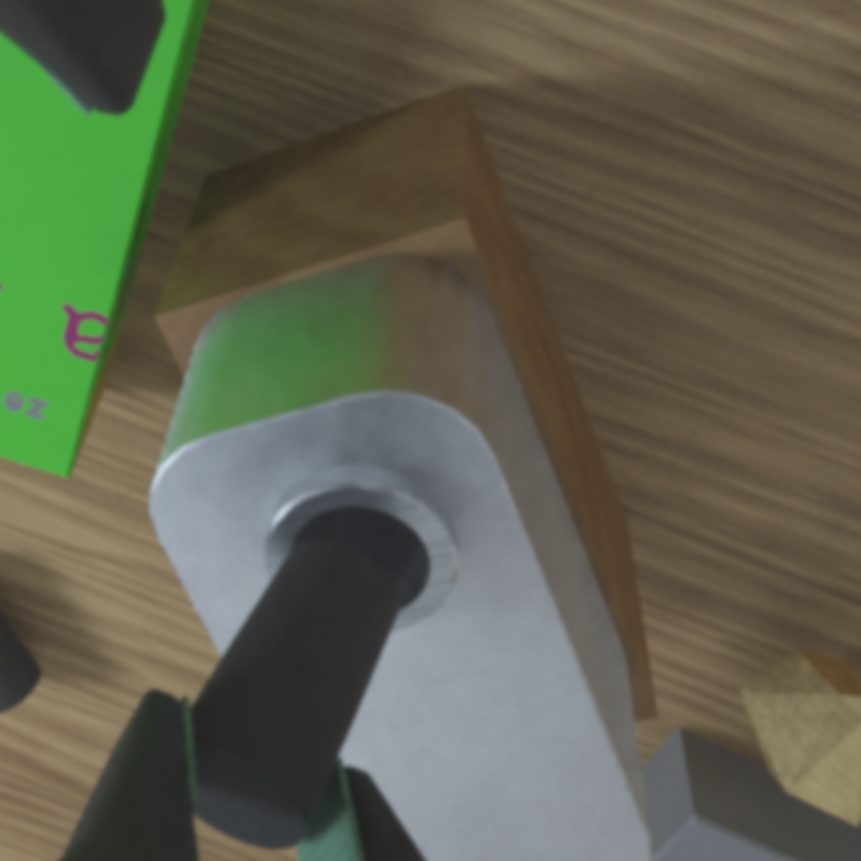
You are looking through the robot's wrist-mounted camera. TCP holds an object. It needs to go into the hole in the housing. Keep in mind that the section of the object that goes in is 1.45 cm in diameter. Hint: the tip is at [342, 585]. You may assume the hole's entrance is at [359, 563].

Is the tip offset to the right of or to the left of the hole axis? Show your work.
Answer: Tip at [342, 585], hole at [359, 563]
Gap along the axis ≈ 3.0 mm
Pushed straight in, it lands at [344, 567]
Its miss has a component of 14.6 px to the left
Scale that way ≈ 9.38 px/mm
Offset = 14.6 / 9.38 = 1.6 mm
Answer: Left
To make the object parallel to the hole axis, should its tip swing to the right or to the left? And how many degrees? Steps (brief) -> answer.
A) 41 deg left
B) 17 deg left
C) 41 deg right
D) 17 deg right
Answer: Tip at [342, 585]
20 mm back along its center line: [264, 732]
If it were straight, that would be at [327, 719]
The difference has a component of 62.2 px to the left
At about 10.45 px/mm, that's 62.2 / 10.45 = 6.0 mm
Its tail end leans asin(6.0 / 20) = 17° that way, so its tip points to the right
Answer: B
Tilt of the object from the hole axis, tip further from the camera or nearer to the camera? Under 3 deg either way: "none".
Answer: Nearer
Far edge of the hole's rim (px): [353, 617]
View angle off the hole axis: 39 deg
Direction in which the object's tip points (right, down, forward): [0.48, -0.62, 0.62]
